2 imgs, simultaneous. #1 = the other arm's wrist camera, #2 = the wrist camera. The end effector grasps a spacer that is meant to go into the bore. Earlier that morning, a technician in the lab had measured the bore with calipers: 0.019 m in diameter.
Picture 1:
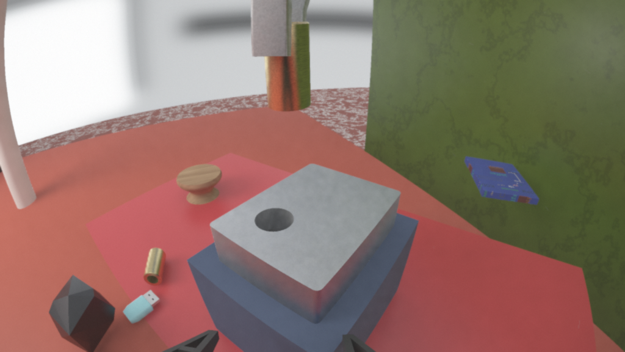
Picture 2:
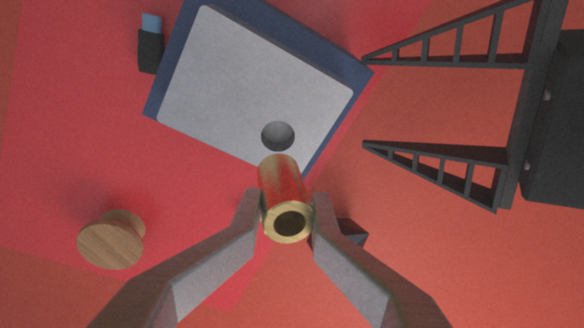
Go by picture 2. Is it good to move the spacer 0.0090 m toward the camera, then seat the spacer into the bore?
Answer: Not yet. That move goes the wrong way. Tilt the spacer's tail end 6.2 deg left, pivoting on its leading end. Move the spacer 0.0090 m away from the camera. Then guide it straight in.
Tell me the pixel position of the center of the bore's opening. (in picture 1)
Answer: [274, 219]
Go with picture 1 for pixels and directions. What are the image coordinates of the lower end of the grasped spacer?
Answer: [289, 104]
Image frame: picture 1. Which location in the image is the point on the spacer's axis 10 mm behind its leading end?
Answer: [288, 79]
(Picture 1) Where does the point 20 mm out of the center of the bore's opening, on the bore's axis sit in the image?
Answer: [271, 182]
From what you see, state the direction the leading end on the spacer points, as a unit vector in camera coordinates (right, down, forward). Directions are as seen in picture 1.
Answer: [0.02, 0.83, 0.56]
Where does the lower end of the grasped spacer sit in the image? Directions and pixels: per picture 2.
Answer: [277, 172]
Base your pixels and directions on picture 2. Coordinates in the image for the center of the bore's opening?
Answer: [277, 136]
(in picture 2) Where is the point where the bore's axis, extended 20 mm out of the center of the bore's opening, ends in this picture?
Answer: [278, 152]
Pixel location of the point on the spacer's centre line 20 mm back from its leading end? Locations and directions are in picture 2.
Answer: [284, 202]
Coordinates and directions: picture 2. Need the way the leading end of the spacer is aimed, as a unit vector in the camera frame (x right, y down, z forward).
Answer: [-0.16, -0.47, 0.87]
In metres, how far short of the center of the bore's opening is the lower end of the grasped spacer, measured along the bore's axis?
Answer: 0.0552 m
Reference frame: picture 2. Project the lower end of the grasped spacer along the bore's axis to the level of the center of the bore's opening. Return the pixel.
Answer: [277, 121]
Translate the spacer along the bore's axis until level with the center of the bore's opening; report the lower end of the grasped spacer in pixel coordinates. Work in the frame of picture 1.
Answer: [292, 220]
